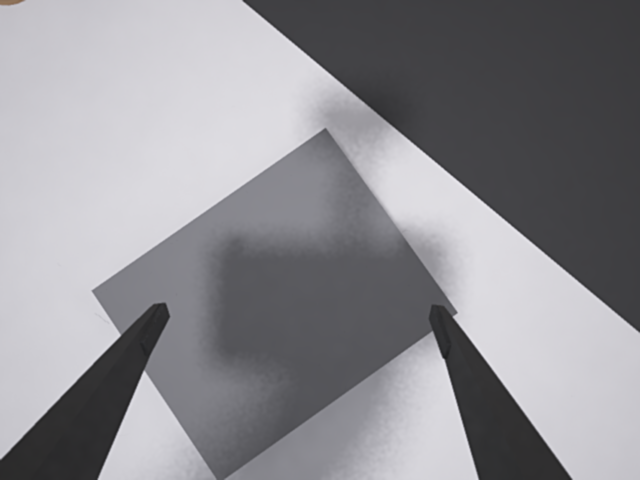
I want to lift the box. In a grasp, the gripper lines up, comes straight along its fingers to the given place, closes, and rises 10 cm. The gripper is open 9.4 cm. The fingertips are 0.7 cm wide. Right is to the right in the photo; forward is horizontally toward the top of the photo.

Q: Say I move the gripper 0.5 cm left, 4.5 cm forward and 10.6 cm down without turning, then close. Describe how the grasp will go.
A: A finger hits the box on the way in.

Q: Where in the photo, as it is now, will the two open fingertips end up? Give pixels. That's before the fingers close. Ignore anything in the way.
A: [232, 216] and [373, 217]

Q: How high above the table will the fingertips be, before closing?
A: 0.6 cm

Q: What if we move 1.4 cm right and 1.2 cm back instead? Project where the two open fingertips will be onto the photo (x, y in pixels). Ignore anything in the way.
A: [205, 343] and [468, 345]

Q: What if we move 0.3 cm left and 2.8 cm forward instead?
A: [161, 232] and [419, 233]

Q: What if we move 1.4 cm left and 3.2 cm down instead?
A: [170, 298] and [378, 299]
